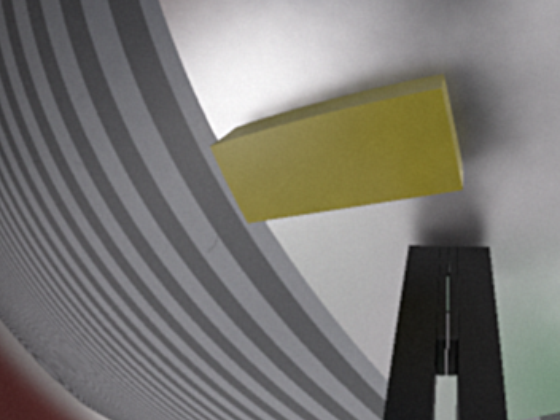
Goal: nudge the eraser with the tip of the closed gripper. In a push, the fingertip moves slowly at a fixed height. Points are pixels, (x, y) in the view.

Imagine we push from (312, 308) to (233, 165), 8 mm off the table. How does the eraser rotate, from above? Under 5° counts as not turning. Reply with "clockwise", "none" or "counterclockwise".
clockwise

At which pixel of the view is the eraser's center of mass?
(332, 154)

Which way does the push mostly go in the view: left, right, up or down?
up
